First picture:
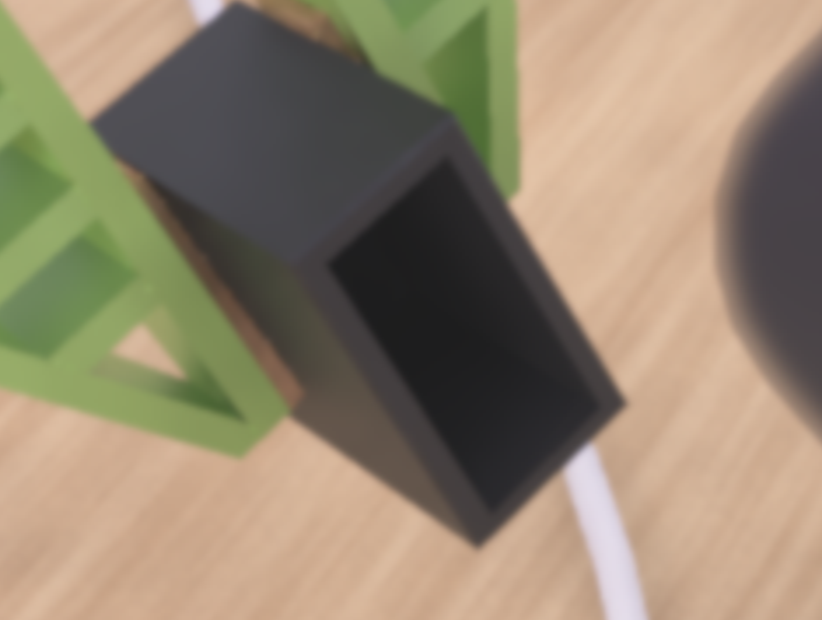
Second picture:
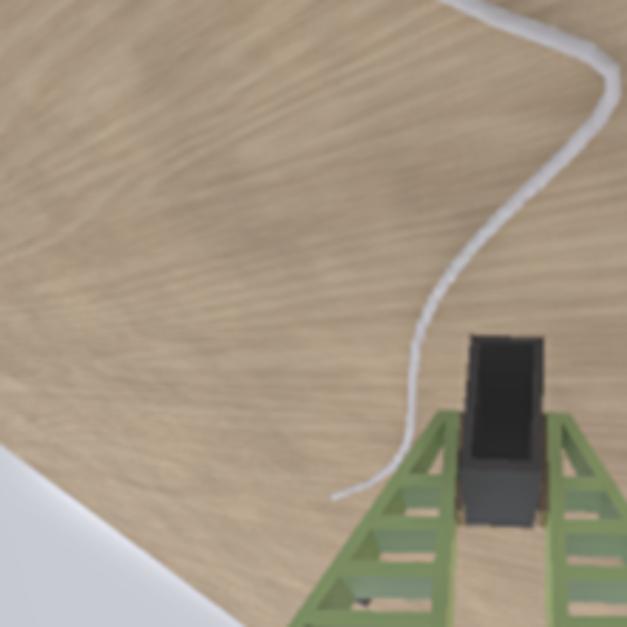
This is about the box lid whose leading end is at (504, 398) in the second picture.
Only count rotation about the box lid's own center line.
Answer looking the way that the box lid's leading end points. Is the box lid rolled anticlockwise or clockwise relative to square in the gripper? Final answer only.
anticlockwise
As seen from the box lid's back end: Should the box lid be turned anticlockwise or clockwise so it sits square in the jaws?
clockwise
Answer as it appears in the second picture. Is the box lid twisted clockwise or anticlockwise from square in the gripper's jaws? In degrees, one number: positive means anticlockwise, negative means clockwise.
-2
